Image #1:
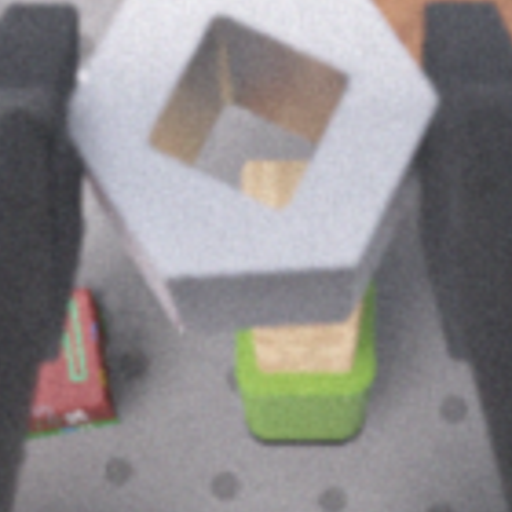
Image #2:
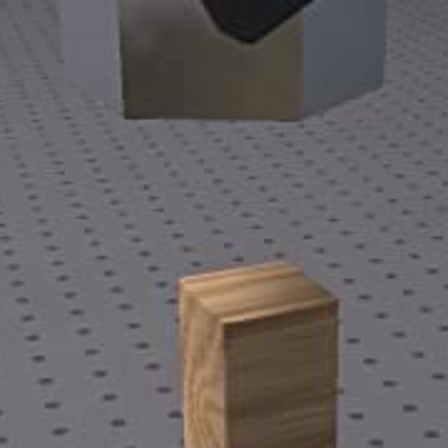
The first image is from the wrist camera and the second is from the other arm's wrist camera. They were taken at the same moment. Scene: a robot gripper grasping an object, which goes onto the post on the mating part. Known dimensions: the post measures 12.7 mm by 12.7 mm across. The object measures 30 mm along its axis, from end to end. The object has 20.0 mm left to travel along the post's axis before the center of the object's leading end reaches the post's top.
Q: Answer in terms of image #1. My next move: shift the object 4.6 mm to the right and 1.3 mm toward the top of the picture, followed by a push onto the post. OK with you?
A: Not yet. Turn the object 27° anticlockwise, as seen from its back end. Then make that move, and push it straight on.
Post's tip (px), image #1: [304, 220]
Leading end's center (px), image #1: [257, 190]
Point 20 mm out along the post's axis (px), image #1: [304, 176]
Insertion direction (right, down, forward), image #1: [0.02, 0.24, 0.97]
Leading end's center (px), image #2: [224, 86]
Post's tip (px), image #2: [257, 290]
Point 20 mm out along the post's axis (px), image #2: [255, 94]
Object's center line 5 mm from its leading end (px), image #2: [223, 34]
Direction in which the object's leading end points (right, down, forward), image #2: [-0.01, 0.92, 0.39]
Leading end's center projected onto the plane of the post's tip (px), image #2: [228, 276]
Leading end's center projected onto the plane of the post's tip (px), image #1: [261, 232]
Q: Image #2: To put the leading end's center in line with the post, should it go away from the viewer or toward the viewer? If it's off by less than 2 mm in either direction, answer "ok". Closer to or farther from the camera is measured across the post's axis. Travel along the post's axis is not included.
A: Toward
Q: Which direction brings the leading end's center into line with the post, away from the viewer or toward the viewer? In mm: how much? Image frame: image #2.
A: Toward, 3.7 mm
